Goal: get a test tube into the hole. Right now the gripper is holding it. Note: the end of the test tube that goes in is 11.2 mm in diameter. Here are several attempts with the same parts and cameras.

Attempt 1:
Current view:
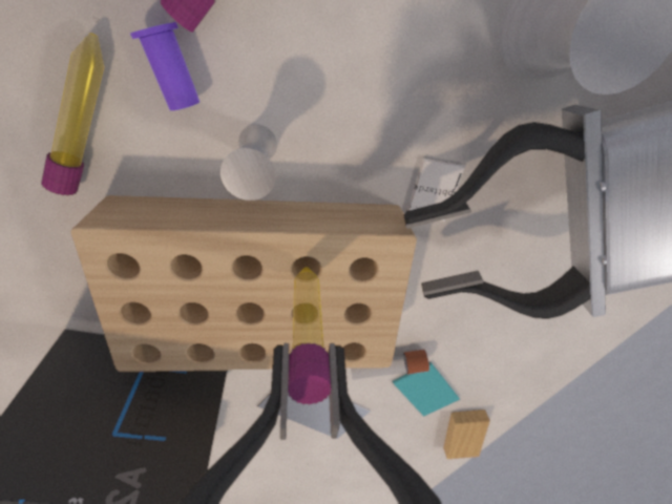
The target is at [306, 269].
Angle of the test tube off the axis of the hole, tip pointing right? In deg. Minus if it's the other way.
0
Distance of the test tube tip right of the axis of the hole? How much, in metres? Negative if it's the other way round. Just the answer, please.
0.000
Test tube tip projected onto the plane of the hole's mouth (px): [306, 269]

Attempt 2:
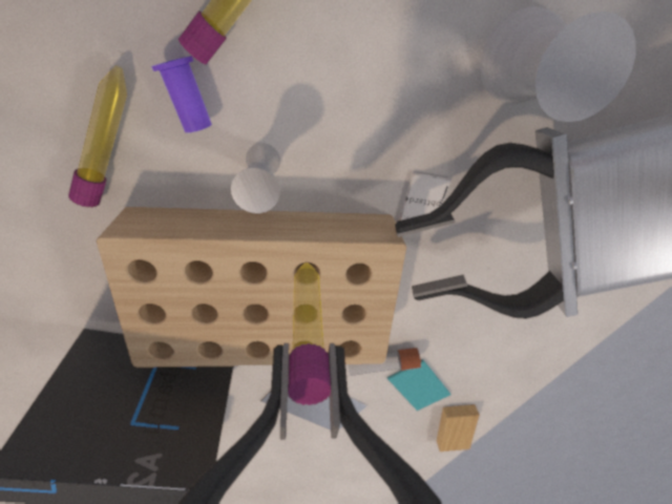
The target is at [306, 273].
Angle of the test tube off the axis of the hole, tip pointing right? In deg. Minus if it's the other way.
0
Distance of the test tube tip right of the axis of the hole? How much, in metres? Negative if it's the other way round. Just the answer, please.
0.000
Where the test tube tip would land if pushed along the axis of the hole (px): [306, 248]

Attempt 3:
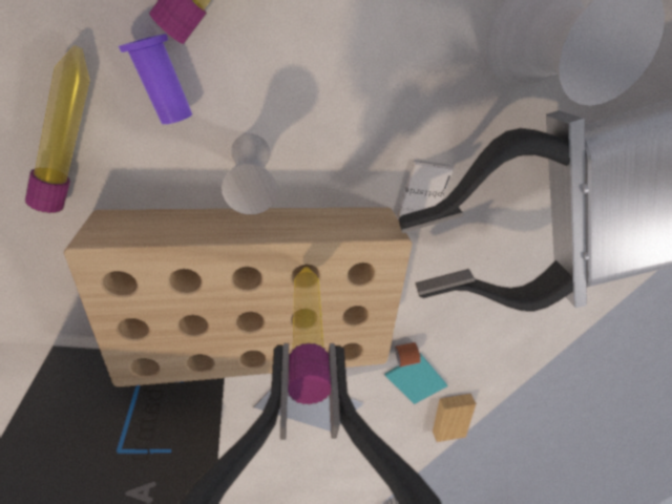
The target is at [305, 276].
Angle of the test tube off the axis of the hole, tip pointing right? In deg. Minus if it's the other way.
5
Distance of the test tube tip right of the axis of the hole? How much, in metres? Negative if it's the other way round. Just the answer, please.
0.001
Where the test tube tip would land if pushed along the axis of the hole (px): [306, 269]

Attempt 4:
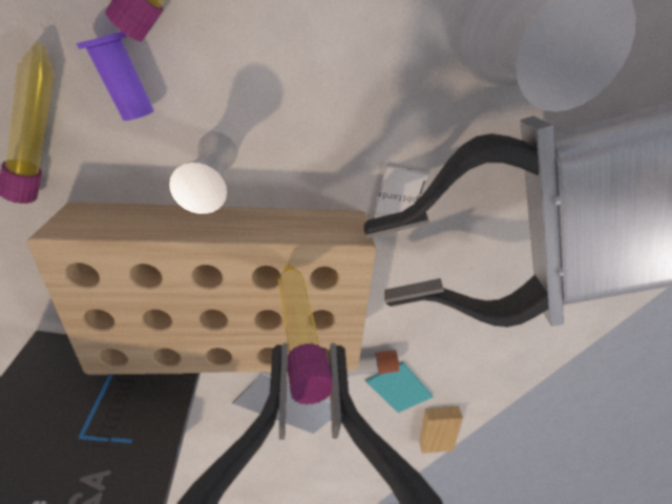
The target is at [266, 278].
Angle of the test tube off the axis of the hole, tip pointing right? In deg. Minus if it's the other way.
-8
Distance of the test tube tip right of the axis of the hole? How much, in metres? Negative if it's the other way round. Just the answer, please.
0.010
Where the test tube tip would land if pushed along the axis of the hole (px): [288, 266]

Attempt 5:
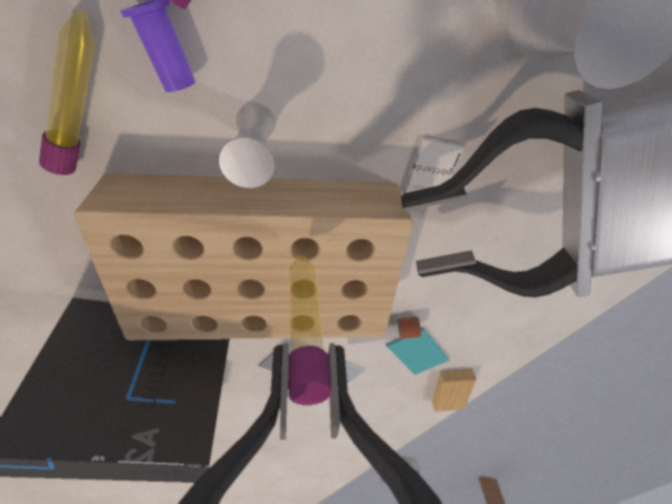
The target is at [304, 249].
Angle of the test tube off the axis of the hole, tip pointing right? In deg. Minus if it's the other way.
-2
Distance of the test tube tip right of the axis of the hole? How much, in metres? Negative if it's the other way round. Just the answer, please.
-0.002
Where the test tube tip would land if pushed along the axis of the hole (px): [300, 243]

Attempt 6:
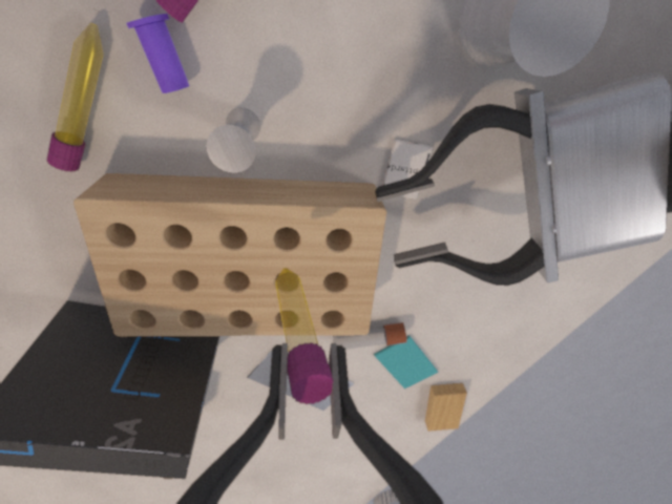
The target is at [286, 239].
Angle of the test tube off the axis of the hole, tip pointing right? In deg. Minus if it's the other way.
-9
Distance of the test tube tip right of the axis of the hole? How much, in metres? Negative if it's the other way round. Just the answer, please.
0.000
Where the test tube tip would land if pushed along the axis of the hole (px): [286, 242]

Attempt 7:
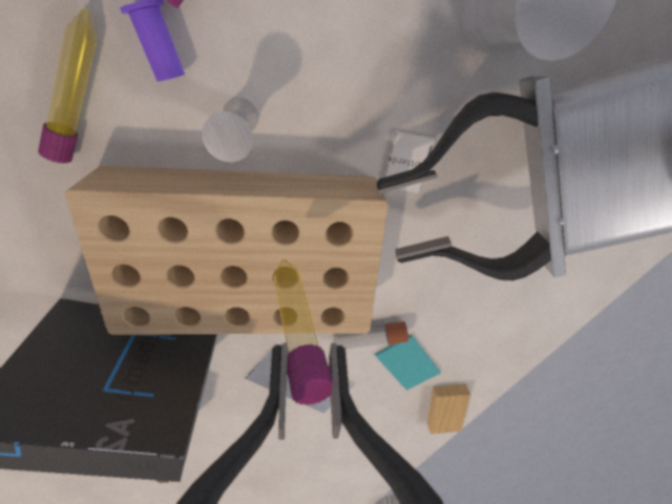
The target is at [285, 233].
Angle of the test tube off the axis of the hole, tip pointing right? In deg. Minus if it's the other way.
-10
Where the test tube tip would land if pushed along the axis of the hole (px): [285, 238]

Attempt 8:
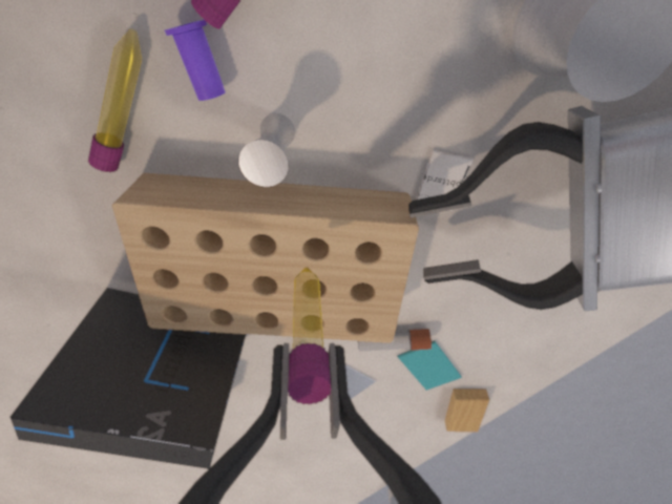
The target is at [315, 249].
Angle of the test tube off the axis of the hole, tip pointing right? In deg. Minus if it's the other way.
-5
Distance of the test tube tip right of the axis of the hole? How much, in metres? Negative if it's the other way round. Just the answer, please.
-0.003
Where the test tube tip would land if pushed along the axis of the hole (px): [309, 245]
